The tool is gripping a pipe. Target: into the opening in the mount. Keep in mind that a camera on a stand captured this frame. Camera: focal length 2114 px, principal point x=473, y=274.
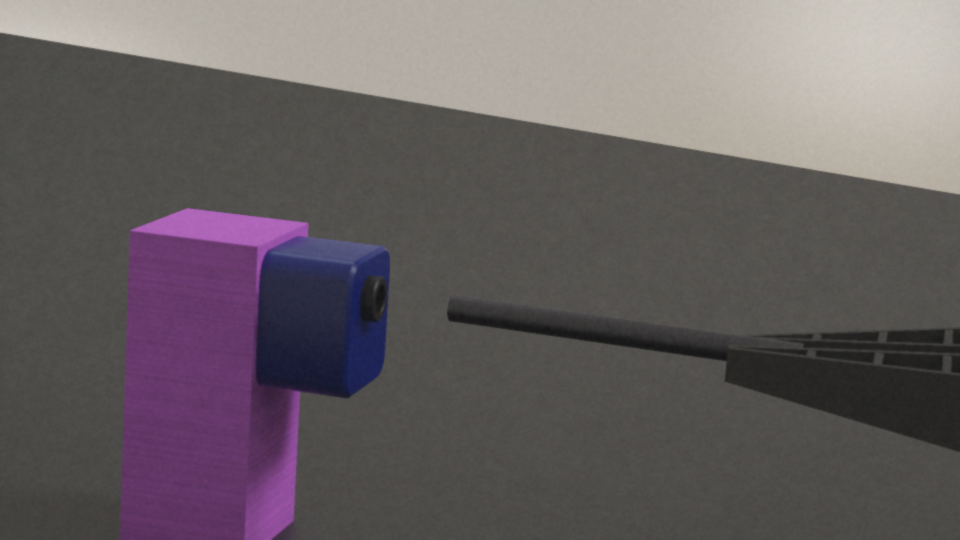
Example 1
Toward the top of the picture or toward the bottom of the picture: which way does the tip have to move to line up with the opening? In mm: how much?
down, 0.3 mm
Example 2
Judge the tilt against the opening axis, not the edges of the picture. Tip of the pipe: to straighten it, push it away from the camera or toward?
Toward
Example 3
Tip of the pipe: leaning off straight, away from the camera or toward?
Away
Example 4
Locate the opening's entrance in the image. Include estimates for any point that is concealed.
x=380, y=299
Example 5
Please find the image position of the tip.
x=451, y=307
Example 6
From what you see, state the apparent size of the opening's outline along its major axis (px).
29 px
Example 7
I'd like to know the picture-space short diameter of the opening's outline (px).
9 px
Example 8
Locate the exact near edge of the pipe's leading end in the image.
x=447, y=307
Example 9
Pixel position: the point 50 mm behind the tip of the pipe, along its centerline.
x=630, y=333
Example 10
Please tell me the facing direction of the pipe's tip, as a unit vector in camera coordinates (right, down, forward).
[-0.94, -0.13, 0.31]
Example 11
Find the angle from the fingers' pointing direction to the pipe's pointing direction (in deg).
6°
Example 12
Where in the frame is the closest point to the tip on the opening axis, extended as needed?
x=450, y=308
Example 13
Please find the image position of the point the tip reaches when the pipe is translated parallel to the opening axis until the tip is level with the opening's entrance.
x=382, y=298
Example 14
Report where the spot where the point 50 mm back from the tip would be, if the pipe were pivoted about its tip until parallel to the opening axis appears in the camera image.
x=632, y=331
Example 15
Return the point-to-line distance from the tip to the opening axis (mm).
1.4 mm
